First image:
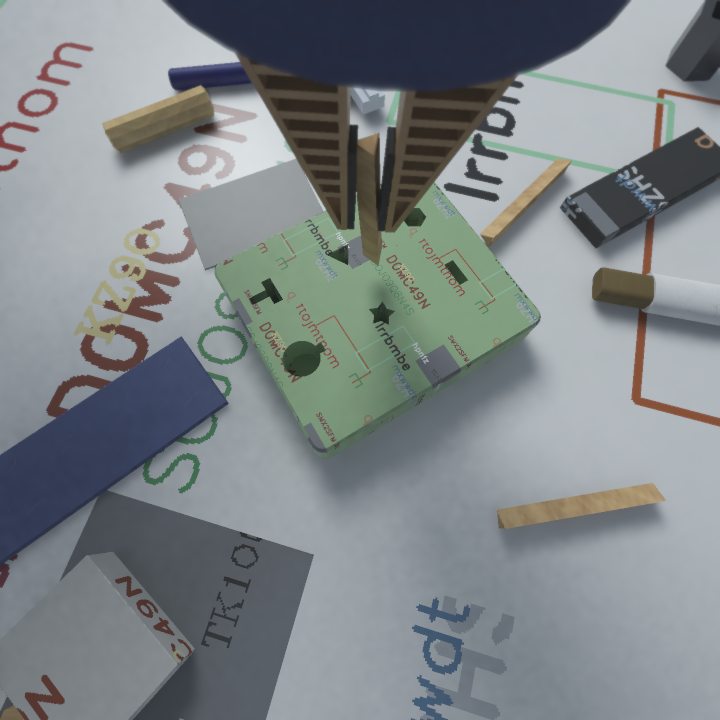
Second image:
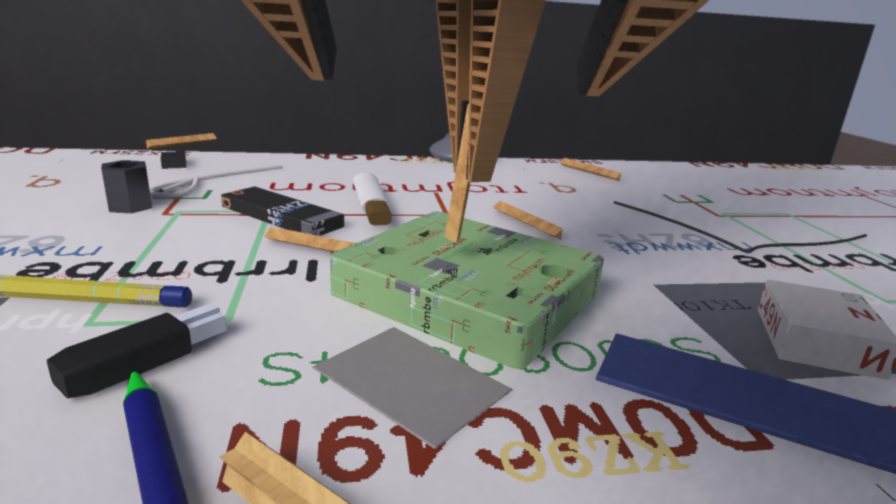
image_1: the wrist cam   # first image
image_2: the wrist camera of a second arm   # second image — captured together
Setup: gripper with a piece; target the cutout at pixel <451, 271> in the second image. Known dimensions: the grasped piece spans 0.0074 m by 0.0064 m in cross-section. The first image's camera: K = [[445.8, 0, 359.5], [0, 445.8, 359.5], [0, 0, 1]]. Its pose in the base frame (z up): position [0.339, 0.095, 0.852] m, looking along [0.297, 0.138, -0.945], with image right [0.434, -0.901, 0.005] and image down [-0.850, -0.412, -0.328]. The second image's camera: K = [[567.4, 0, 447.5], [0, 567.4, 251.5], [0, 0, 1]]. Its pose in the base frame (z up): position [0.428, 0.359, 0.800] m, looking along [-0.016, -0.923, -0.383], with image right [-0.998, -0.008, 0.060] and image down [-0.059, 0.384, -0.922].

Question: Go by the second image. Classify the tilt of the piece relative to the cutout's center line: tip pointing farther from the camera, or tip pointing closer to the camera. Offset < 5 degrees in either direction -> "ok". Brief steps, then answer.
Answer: If it were straight, the piece would be seen about 69° from end-on
It's seen about 68° from end-on
Its top leans 69 - 68 = 1° closer to the camera, so its tip points farther from the camera
Answer: ok
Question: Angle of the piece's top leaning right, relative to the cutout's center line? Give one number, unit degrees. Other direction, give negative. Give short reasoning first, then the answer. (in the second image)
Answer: Tip at [453, 239]
30 mm back along its center line: [465, 174]
If it were straight, that would be at [458, 172]
The difference has a component of 7.7 px right
At about 2.4 px/mm, that's 7.7 / 2.4 = 3.2 mm
Its top leans asin(3.2 / 30) = 6° that way, so its tip points left
Answer: 6
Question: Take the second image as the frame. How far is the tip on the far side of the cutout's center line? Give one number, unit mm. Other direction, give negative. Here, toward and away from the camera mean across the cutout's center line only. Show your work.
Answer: The second image: tip at [453, 239], cutout at [451, 271]
The first image: tip at [374, 256], cutout at [341, 254]
Let g be the gap along the axis, d the offset away from the second image's camera, and s the offset to the right in the second image
s ≈ -0.1 mm
In the second image it looks 13.8 mm out along the axis: 0.91 g + 0.41 d = 13.8
In the first image it looks 12.1 mm across the axis (right is positive): 0.86 d - 0.52 s = 12.1
Solving: g = 8.9 mm, d = 14.0 mm
Answer: 14.0
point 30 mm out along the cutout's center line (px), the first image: [338, 204]
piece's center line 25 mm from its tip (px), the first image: [372, 219]
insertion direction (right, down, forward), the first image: [-0.01, 0.33, 0.94]
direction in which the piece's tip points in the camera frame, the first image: [0.06, 0.24, 0.97]
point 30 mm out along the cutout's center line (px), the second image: [456, 203]
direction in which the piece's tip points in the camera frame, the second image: [-0.17, 0.90, 0.40]
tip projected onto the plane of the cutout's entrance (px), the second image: [452, 258]
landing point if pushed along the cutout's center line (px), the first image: [373, 269]
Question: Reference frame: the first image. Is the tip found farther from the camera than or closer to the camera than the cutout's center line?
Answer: closer
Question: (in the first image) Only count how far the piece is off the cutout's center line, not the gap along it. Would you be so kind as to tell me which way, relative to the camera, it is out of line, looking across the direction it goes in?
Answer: Toward the camera
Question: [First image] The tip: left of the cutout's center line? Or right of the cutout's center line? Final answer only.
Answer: right
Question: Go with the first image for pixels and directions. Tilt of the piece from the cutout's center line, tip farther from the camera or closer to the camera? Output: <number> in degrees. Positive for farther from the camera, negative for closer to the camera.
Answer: 5
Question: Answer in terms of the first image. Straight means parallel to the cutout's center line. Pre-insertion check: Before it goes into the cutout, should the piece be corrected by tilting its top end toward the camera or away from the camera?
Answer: Its top end should be tilted 5° away from the camera.
